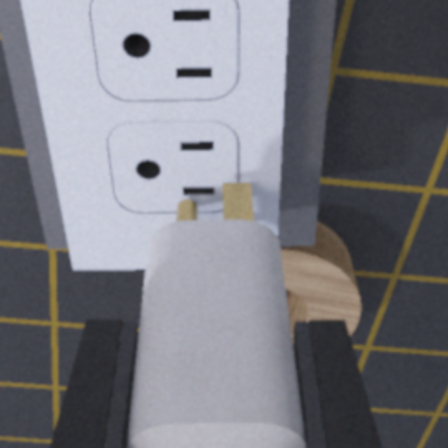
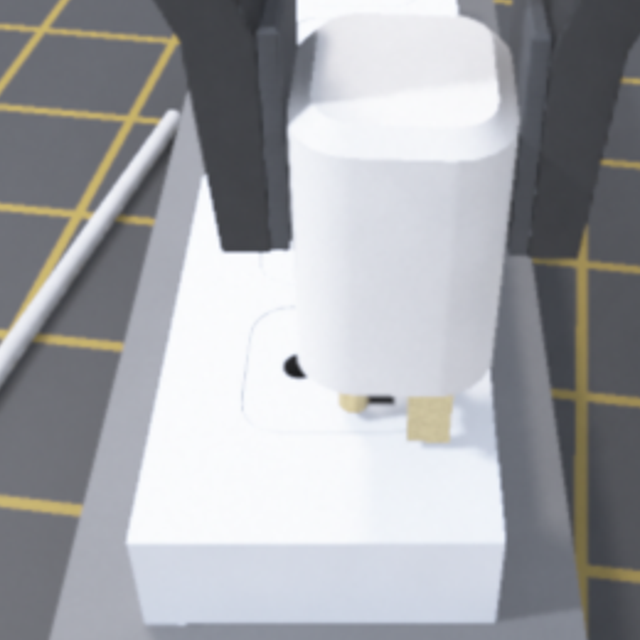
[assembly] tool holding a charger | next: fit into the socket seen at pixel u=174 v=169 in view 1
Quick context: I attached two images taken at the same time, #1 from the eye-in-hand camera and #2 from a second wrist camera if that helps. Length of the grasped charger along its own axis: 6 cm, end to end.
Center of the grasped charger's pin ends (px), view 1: [213, 205]
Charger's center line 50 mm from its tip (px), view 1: [215, 425]
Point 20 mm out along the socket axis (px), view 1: [169, 235]
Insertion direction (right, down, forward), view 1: [0.00, -0.52, 0.85]
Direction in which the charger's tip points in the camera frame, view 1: [-0.01, -0.54, 0.84]
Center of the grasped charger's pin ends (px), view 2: [392, 404]
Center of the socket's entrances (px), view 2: [338, 366]
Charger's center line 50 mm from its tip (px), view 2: [402, 135]
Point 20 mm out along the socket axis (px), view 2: [336, 271]
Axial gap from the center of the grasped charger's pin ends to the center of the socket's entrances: 1.8 mm
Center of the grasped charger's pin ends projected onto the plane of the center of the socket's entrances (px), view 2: [392, 412]
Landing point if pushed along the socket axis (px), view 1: [213, 199]
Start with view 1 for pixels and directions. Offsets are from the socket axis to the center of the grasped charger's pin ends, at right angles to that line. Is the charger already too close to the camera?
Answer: No
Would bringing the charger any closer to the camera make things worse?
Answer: No
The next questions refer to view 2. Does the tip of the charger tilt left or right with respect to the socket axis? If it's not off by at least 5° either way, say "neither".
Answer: neither
